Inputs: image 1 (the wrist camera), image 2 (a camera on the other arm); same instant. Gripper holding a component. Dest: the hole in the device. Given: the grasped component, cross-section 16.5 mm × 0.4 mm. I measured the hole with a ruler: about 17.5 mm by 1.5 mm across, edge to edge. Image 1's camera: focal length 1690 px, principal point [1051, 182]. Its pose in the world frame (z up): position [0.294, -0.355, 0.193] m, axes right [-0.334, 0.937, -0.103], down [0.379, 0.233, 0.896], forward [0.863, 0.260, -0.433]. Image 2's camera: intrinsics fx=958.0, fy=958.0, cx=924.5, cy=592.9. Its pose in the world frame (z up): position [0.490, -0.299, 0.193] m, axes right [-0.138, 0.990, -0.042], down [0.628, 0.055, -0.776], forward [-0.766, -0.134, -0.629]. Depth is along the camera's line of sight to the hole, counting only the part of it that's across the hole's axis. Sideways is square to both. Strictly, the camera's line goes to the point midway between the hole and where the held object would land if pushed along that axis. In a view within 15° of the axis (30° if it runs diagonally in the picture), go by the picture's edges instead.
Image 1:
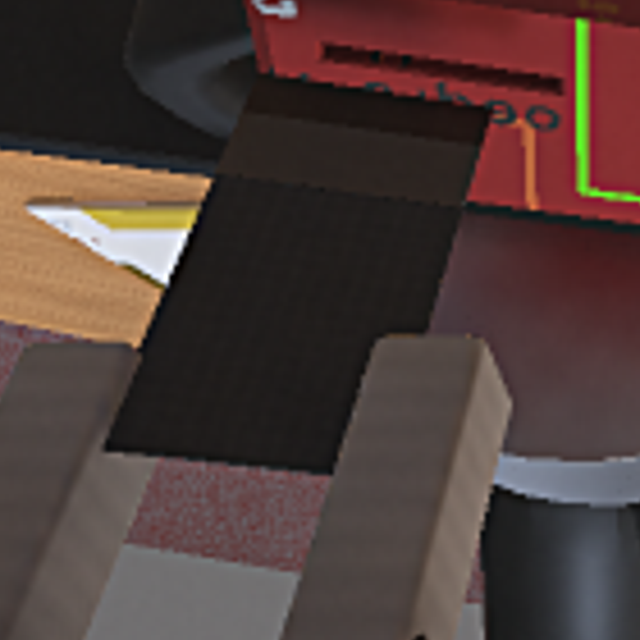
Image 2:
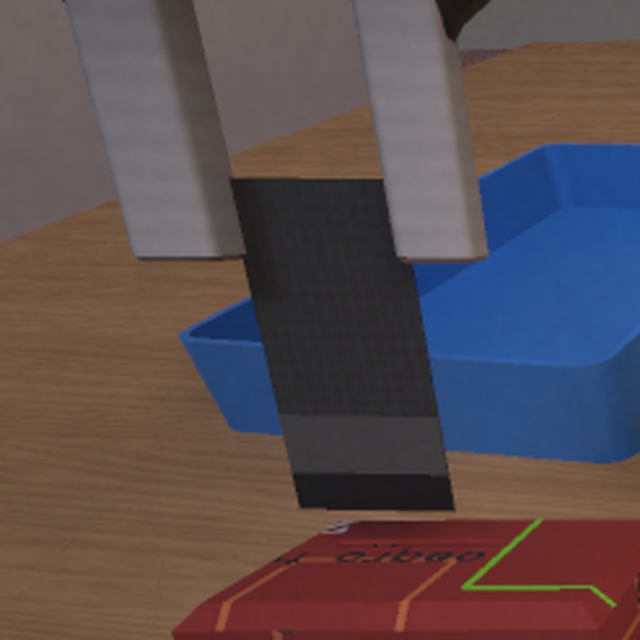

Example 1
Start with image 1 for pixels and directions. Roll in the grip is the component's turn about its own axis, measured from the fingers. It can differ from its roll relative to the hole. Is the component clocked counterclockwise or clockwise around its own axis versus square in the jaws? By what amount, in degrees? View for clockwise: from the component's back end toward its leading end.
clockwise, 14 degrees
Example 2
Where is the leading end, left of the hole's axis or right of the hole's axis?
left
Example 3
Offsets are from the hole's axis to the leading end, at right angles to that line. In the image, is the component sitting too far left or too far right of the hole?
Left
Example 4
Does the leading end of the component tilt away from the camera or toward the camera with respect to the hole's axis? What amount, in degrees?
away, 2 degrees
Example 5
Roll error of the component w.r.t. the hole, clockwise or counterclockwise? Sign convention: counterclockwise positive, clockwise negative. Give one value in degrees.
-2
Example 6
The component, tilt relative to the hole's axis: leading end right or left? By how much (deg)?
0 degrees
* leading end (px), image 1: [377, 92]
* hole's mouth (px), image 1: [441, 69]
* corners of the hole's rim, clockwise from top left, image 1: [319, 45], [559, 79], [560, 92], [321, 58]
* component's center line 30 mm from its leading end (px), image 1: [252, 433]
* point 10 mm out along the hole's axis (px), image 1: [407, 169]
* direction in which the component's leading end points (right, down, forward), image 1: [-0.01, -0.74, 0.68]
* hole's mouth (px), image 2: [417, 543]
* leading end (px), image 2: [377, 510]
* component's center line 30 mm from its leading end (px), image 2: [316, 205]
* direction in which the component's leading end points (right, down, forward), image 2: [-0.01, 0.93, 0.36]
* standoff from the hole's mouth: 4 mm
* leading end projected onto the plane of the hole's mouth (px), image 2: [385, 541]
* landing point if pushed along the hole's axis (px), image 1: [390, 57]
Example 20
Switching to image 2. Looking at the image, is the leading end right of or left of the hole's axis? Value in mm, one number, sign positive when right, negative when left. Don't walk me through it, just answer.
-3
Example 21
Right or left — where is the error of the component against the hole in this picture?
Left
